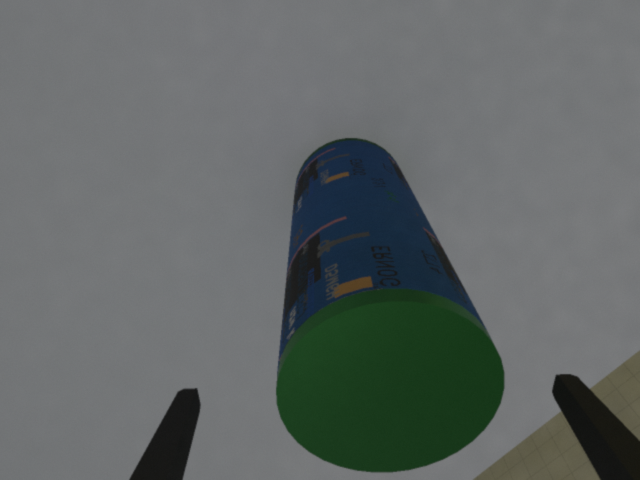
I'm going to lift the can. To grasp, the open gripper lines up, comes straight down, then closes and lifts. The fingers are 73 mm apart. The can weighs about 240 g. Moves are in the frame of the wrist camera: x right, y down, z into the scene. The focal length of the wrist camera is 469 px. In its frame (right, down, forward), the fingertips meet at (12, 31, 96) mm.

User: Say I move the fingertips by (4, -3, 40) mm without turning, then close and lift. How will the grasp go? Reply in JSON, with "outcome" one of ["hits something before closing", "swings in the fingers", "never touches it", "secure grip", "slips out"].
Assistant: {"outcome": "secure grip"}

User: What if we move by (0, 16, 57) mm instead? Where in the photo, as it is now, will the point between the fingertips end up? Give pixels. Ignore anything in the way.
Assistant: (355, 383)

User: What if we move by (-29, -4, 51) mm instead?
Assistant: (265, 324)
